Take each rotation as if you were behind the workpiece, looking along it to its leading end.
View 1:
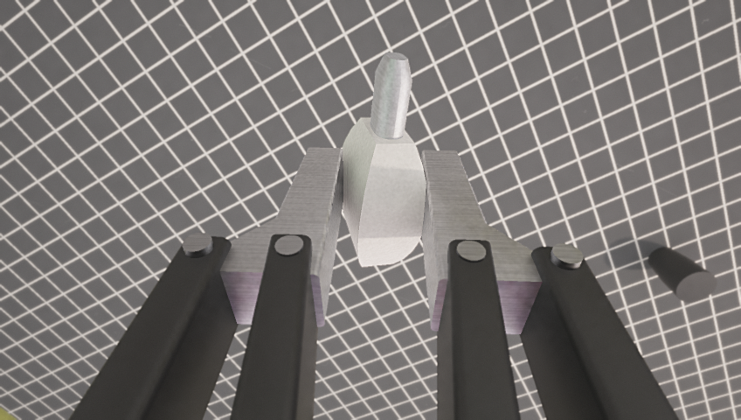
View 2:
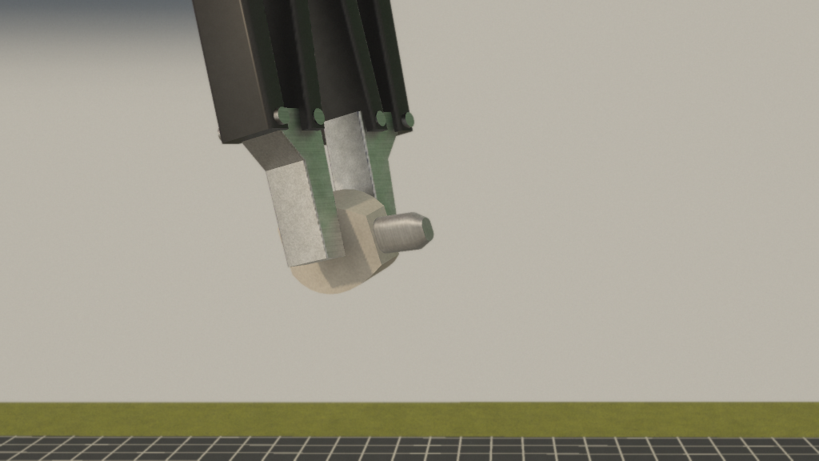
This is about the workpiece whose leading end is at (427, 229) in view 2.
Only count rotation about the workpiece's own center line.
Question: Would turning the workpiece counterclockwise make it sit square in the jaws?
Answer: yes
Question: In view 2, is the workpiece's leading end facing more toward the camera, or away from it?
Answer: toward
